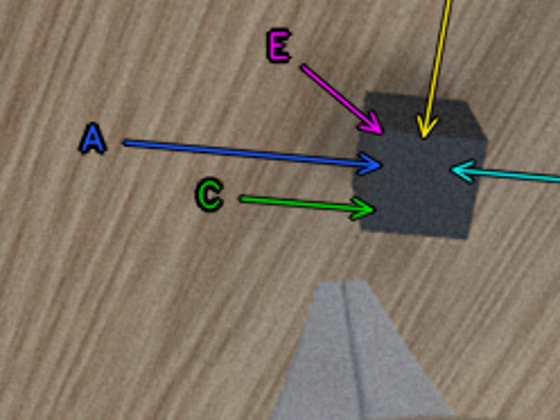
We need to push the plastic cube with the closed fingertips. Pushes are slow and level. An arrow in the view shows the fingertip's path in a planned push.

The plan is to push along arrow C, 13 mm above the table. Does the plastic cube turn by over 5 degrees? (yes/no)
yes

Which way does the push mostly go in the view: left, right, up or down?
right

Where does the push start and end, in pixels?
From (241, 198) to (371, 209)
